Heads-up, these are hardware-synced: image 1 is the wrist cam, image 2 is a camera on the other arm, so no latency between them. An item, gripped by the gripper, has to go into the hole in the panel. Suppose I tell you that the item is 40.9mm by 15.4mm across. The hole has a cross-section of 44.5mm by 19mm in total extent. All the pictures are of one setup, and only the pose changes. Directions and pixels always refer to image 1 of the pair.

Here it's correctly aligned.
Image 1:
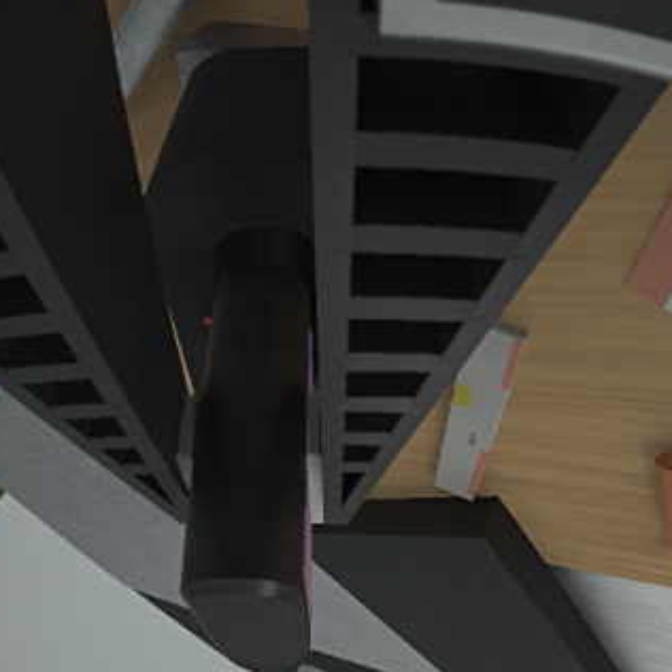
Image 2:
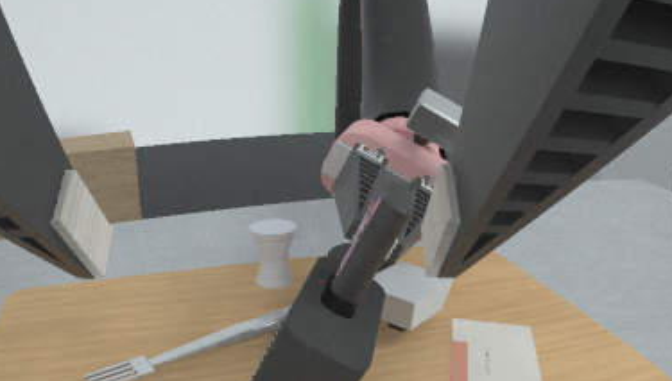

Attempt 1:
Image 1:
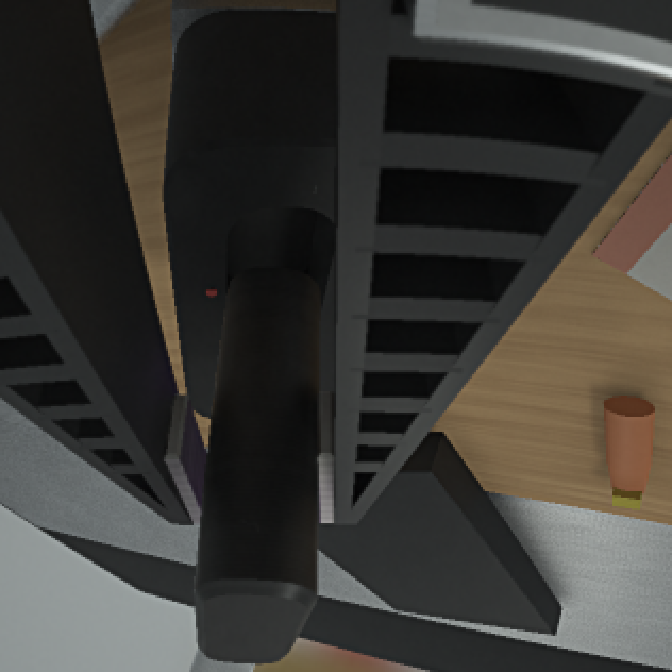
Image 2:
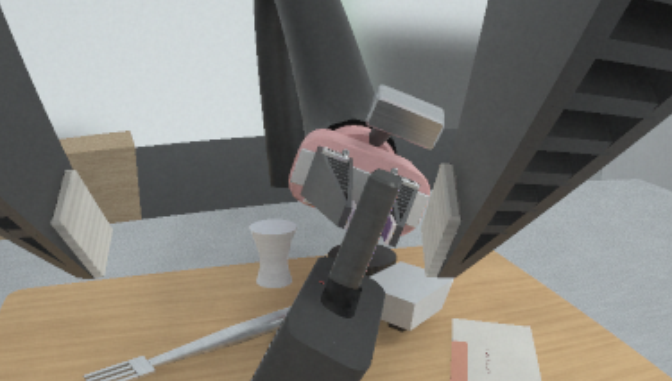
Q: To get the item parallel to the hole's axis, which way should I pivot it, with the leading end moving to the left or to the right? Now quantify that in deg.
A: left, 7°
